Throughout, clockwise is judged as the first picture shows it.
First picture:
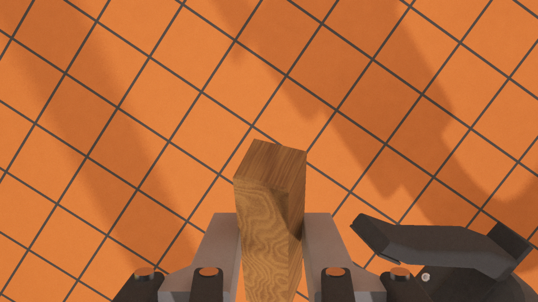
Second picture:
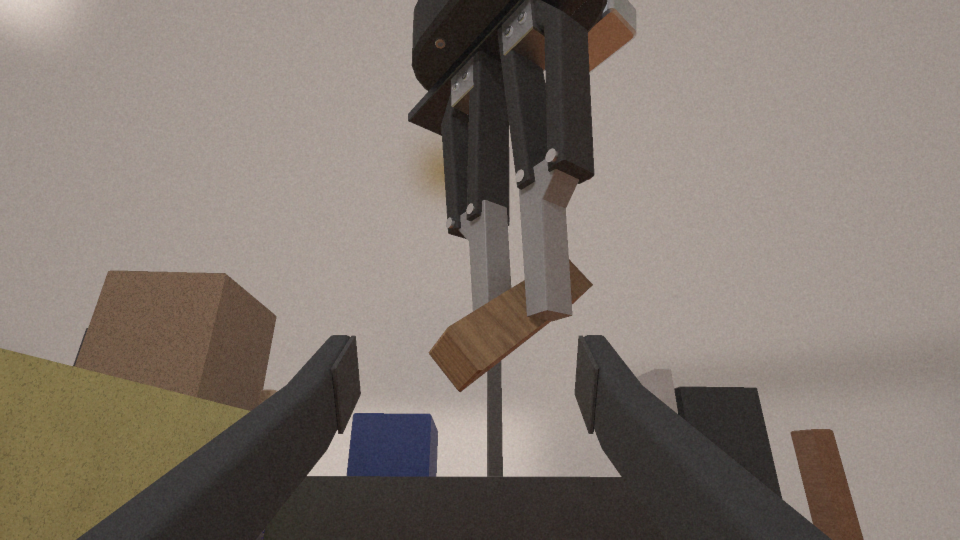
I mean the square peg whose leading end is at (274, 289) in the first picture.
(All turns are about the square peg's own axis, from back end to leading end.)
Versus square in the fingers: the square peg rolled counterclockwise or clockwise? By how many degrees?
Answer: Clockwise, 20 degrees
